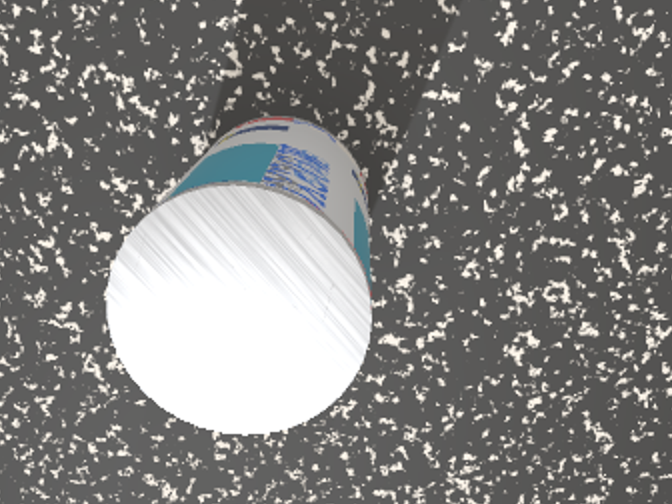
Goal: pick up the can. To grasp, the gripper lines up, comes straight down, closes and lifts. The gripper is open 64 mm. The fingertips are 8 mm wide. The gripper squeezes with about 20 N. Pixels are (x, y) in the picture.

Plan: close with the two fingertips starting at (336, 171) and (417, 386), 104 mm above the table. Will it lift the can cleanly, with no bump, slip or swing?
No.
